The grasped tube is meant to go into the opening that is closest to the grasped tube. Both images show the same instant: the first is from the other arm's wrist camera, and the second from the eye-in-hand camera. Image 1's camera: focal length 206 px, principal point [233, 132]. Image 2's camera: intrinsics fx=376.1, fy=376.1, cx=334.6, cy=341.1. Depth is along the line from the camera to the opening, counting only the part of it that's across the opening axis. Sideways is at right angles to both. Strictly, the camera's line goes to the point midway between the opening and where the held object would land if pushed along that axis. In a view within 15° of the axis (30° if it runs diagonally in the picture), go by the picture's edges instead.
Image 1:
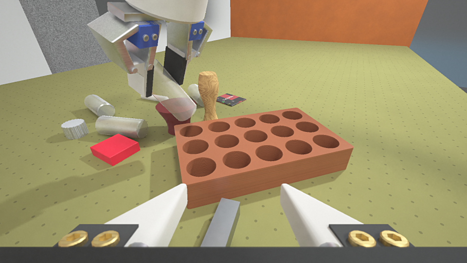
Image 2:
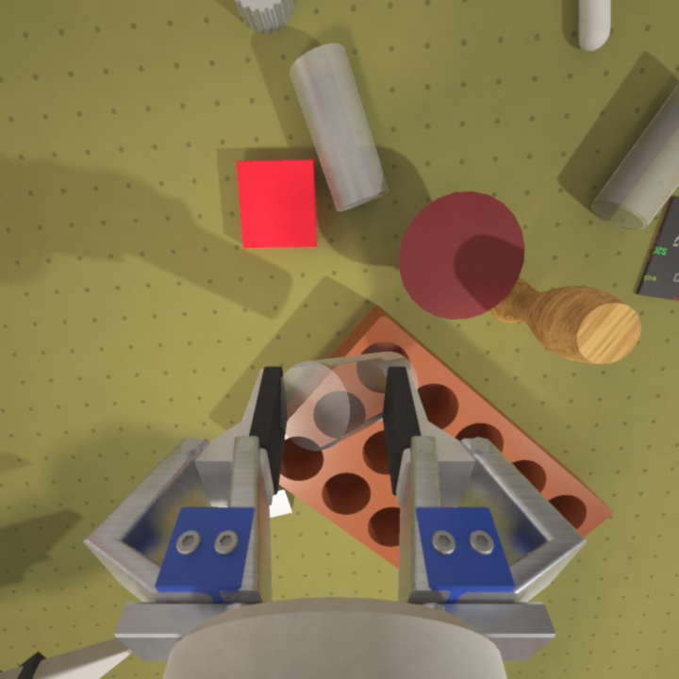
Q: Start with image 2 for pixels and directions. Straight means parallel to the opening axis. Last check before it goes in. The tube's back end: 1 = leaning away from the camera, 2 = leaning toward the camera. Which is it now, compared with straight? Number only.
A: 2
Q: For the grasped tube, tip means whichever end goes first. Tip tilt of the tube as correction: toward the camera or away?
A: As correction, the tip should be tilted 24° toward the camera.
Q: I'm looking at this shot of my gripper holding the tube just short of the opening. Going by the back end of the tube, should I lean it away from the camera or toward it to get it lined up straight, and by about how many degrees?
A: Away from the camera, 24°
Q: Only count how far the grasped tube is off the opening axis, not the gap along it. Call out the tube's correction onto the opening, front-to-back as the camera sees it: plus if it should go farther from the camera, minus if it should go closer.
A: +2.3 mm
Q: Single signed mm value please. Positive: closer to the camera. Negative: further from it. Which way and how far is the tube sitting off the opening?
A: 2.3
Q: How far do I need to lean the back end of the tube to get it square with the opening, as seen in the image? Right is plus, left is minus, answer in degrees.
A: 23°
